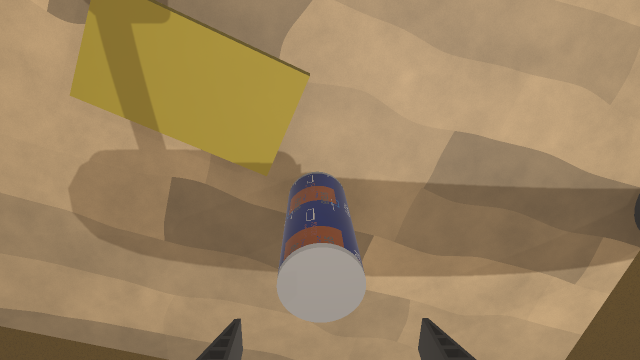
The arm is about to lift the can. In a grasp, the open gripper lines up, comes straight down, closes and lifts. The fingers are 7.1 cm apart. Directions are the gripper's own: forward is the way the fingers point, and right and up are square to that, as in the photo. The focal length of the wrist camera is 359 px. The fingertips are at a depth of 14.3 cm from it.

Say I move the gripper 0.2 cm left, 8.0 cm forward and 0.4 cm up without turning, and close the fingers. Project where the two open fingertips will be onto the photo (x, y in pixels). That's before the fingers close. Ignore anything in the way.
[261, 230] and [378, 231]

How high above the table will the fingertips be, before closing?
11.8 cm

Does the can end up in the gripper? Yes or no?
No
